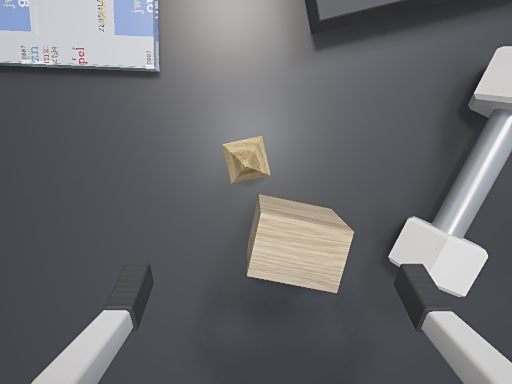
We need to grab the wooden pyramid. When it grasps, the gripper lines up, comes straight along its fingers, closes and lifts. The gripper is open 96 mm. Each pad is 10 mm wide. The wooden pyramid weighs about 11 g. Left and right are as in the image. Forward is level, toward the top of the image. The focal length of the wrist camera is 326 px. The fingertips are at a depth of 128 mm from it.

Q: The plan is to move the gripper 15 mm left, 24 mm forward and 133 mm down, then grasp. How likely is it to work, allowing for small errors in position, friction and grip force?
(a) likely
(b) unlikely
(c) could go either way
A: a
